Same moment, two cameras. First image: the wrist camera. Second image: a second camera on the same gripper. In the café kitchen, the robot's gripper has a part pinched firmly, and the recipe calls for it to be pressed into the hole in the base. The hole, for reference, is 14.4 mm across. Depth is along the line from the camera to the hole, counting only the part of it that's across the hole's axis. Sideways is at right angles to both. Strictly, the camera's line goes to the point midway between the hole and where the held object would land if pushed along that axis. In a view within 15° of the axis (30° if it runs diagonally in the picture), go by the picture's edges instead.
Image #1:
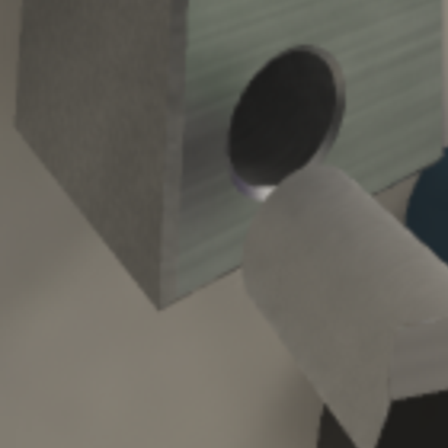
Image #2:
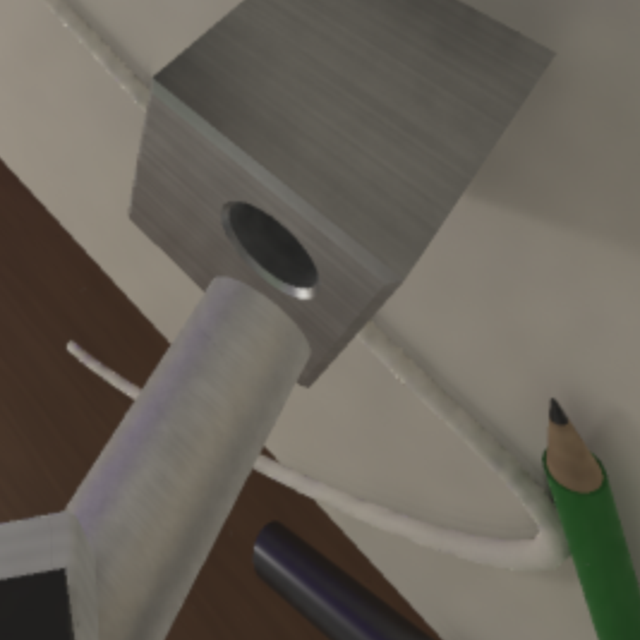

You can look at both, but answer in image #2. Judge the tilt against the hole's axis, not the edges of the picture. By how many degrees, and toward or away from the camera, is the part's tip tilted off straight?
2.1 degrees, toward the camera.
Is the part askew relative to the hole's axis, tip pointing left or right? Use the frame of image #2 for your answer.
Left
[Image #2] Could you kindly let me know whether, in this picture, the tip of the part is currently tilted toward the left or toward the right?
The tip is tilted toward the left.
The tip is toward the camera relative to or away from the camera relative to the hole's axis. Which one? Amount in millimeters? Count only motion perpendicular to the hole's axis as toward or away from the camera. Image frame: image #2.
Toward, 6.1 mm
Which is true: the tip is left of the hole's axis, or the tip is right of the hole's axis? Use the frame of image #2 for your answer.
Right
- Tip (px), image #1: [303, 237]
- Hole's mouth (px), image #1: [288, 120]
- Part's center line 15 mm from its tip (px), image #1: [372, 315]
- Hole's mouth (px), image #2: [267, 249]
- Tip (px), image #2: [258, 317]
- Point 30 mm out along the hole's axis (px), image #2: [126, 417]
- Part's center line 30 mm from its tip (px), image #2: [116, 562]
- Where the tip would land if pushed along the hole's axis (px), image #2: [306, 256]
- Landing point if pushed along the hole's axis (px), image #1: [251, 190]
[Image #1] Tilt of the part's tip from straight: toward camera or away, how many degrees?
Away, 6.5°
